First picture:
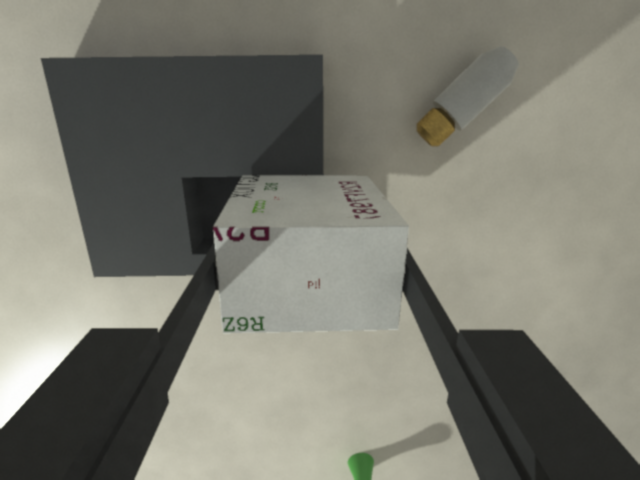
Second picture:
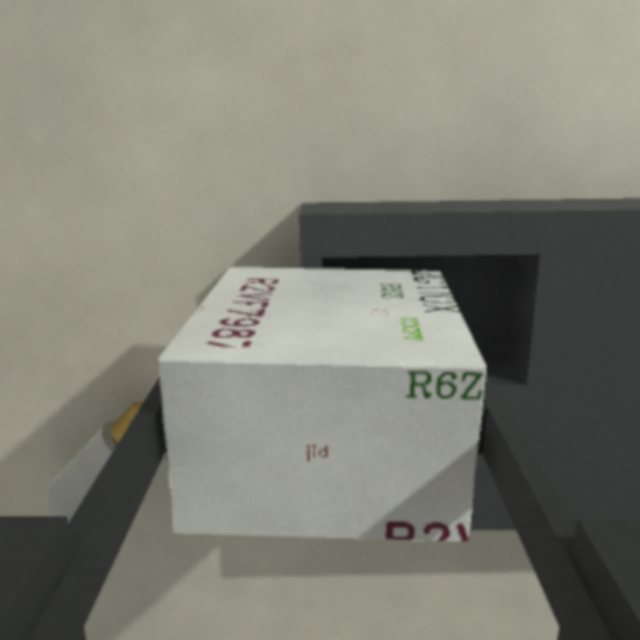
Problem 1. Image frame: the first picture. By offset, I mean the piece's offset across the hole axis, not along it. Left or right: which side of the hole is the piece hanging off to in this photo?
right

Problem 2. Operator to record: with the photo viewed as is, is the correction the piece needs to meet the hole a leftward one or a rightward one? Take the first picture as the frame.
Leftward

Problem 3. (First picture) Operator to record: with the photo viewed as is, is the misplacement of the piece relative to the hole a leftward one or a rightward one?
Rightward

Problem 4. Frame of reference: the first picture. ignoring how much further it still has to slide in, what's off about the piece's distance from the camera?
it's too close

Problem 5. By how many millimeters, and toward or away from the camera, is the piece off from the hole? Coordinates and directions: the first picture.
9.2 mm toward the camera.

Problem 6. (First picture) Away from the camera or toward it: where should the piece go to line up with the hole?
Away from it

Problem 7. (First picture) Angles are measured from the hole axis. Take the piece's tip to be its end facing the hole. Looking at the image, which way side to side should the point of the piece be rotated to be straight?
Right

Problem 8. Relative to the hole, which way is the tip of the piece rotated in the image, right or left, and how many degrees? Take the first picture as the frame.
Left, 2 degrees

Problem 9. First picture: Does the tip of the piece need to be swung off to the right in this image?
Yes.
